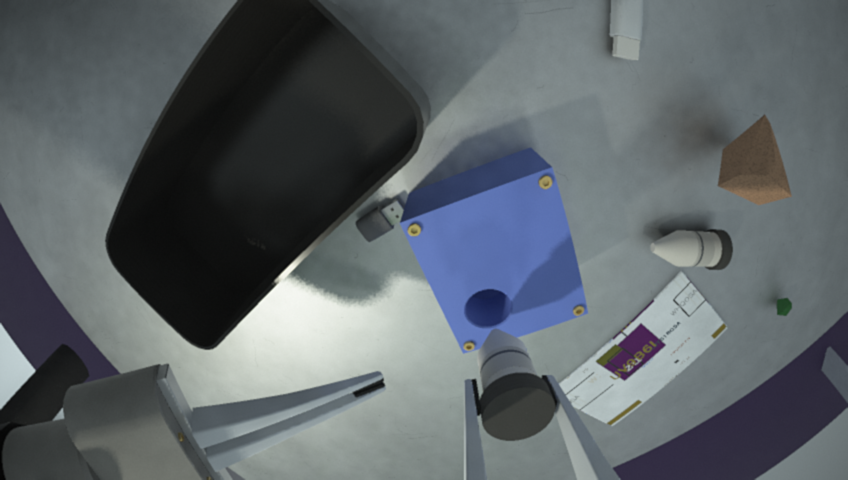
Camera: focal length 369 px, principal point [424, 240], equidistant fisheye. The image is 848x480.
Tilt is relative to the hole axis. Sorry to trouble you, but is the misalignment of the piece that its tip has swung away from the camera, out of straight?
Yes

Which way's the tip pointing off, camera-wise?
Away from the camera.

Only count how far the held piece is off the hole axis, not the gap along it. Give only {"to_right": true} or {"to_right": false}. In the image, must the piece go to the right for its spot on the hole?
{"to_right": false}

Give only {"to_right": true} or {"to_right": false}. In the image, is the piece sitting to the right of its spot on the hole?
{"to_right": true}

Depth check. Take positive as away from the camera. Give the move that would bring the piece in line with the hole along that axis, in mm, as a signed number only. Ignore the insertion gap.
-8

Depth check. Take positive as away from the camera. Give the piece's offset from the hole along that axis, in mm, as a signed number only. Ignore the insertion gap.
+8

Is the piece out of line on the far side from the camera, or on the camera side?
On the far side from the camera, 8 mm.

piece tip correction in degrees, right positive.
4

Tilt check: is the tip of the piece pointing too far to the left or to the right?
left
